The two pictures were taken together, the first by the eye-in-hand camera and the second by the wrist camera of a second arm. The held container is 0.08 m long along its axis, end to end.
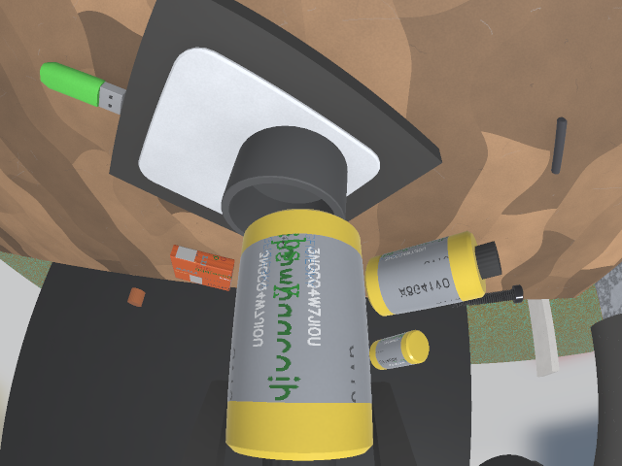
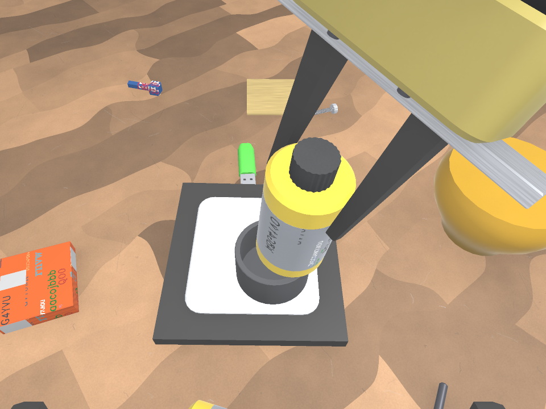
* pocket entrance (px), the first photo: (281, 219)
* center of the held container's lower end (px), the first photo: (301, 240)
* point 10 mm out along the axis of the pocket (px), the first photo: (277, 242)
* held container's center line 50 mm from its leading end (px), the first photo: (299, 391)
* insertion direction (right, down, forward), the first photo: [0.11, -0.83, 0.54]
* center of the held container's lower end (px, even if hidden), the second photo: (290, 246)
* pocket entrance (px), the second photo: (273, 249)
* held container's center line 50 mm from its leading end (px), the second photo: (304, 197)
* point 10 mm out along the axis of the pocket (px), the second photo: (274, 240)
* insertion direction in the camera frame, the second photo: [-0.04, 0.62, 0.78]
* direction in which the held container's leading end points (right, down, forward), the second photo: [-0.10, 0.55, 0.83]
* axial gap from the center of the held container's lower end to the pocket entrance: 10.8 mm
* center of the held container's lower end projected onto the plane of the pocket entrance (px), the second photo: (288, 256)
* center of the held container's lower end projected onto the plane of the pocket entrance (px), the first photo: (305, 214)
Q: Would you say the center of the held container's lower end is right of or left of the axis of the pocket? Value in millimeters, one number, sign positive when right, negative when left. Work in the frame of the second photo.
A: 9.4
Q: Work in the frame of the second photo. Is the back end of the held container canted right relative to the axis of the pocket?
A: yes
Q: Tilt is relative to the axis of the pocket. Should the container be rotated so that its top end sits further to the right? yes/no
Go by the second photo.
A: no
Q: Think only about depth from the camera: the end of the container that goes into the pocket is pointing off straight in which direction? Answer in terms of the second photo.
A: Away from the camera
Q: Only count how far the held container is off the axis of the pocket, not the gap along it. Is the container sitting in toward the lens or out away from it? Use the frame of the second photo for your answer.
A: in
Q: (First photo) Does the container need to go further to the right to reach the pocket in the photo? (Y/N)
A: N
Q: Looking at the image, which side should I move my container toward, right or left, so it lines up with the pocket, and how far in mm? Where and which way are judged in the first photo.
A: Left, 8.3 mm
